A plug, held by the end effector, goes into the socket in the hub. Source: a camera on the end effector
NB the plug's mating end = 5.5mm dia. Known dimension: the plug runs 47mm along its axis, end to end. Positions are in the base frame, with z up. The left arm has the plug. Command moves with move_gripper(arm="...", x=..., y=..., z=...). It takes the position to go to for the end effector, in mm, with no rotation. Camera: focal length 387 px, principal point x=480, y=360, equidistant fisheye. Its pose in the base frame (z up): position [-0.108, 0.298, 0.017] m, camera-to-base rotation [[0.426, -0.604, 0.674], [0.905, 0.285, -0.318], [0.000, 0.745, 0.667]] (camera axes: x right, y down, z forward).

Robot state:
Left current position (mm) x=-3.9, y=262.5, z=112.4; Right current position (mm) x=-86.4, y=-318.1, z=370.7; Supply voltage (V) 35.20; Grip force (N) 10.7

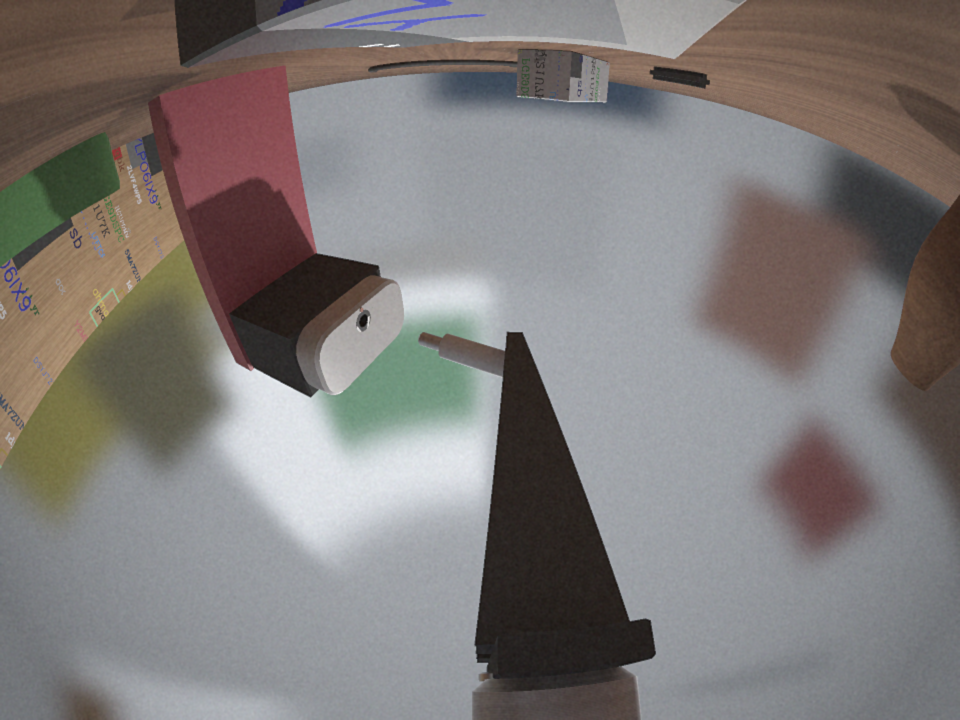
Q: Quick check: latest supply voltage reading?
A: 35.20 V
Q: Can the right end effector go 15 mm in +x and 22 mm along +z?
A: move_gripper(arm="right", x=-71.4, y=-318.1, z=392.7)
